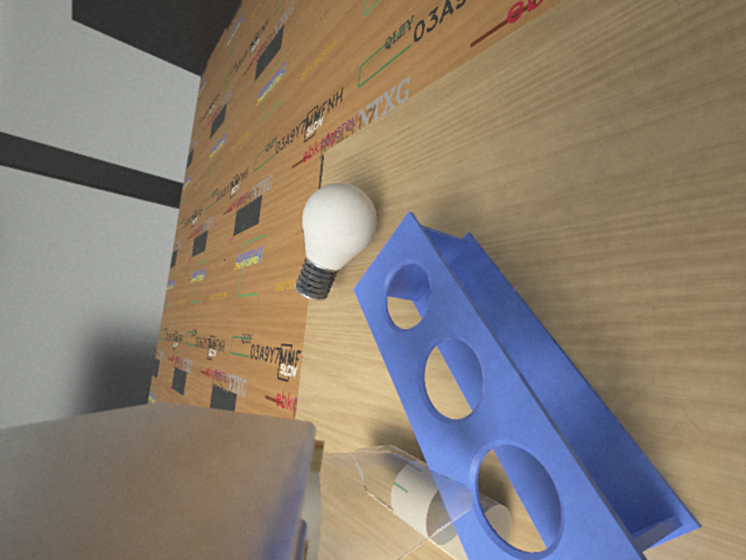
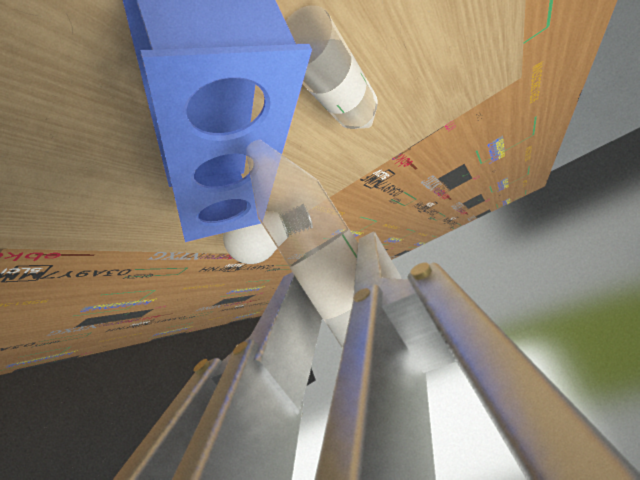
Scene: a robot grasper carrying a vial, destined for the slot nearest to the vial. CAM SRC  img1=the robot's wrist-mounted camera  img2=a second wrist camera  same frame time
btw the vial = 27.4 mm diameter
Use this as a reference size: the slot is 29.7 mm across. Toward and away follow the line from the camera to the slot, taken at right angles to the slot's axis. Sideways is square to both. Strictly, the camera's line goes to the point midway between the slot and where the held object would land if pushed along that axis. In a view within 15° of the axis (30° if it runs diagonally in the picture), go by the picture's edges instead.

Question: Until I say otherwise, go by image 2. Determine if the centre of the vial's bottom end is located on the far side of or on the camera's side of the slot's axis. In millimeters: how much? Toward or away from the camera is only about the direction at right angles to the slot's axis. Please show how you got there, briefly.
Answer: Image 2: tip at (253, 144), slot at (228, 112)
Image 1: tip at (465, 497), slot at (511, 497)
Let g be the gap along the axis, d the offset away from image 2's camera, and s the offset to the right in image 2
s ≈ 4.4 mm
In image 2 it looks 13.4 mm out along the axis: 0.77 g + 0.63 d - 0.01 s = 13.4
In image 1 it looks -3.2 mm across the axis (down is positive): -0.89 d + 0.46 s = -3.2
Solving: g = 12.7 mm, d = 5.9 mm
=> 5.9 mm to the far side

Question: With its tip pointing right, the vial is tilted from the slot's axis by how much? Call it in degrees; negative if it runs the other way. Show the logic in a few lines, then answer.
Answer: Tip at (253, 144)
50 mm back along its center line: (323, 254)
If it were straight, that would be at (299, 263)
The difference has a component of 28.5 px right
At about 2.73 px/mm, that's 28.5 / 2.73 = 10.4 mm
Its rear end leans asin(10.4 / 50) = 12° that way, so its tip points left
=> -12

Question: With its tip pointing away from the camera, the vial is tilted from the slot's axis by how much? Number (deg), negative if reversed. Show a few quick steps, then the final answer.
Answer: If it were straight, the vial would be seen about 56° from end-on
It's seen about 73° from end-on
Its rear end leans 73 - 56 = 17° away from the camera, so its tip points towards the camera
=> -17

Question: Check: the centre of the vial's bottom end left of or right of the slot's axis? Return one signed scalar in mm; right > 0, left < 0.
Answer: 4.4
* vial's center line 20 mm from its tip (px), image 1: (404, 502)
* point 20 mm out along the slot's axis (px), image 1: (469, 509)
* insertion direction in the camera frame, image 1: [0.79, 0.16, 0.59]
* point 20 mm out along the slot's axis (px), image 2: (245, 156)
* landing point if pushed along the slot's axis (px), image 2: (243, 118)
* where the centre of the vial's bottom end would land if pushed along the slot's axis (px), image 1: (491, 490)

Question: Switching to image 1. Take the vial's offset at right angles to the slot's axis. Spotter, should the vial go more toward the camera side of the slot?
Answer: Yes

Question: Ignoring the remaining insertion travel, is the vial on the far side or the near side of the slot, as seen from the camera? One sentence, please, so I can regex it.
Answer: It is on the far side.

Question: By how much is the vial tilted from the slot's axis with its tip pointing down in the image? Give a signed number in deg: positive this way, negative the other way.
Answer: 8

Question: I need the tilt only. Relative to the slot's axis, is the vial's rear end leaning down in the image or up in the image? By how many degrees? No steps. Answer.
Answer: 8 degrees up

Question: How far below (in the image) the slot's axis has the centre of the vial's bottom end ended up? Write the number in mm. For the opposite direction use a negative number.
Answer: -3.1

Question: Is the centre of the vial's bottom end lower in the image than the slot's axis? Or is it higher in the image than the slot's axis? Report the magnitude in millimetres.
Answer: 3.1 mm higher
